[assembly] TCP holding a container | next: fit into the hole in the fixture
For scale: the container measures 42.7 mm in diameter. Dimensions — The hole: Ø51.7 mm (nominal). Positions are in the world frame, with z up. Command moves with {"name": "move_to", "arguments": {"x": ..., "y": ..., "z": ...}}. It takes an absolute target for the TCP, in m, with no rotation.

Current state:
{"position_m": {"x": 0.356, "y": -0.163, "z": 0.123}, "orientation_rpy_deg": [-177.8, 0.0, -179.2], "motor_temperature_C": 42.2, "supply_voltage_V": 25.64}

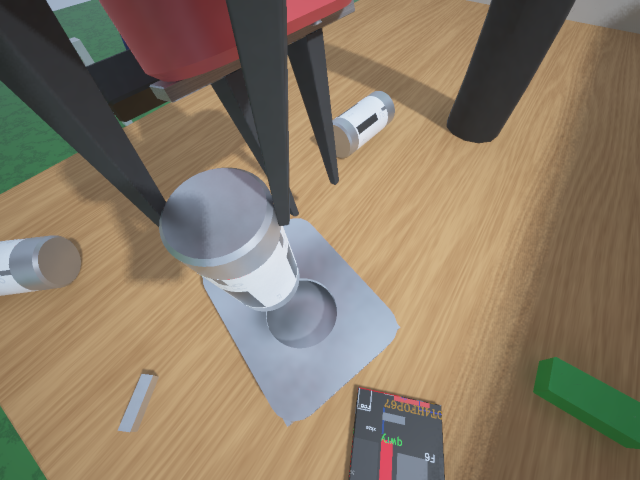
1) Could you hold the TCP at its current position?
{"name": "move_to", "arguments": {"x": 0.356, "y": -0.163, "z": 0.123}}
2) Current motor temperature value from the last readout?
42.2 C
